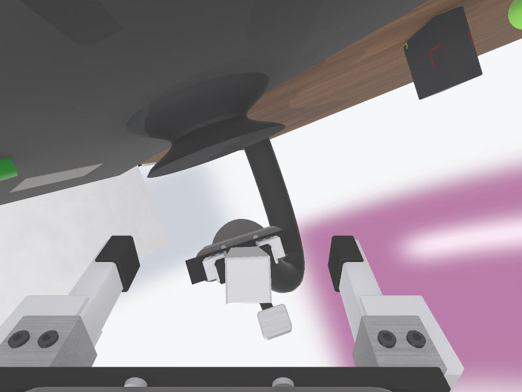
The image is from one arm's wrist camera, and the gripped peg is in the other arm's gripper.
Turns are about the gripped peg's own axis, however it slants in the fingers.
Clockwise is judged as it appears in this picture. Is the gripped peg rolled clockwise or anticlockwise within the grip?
clockwise

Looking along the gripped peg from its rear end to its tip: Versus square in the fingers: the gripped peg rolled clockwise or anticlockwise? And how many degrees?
anticlockwise, 15 degrees

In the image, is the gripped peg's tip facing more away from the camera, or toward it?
toward

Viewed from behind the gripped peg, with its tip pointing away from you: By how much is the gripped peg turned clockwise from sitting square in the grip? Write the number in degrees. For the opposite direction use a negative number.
-15
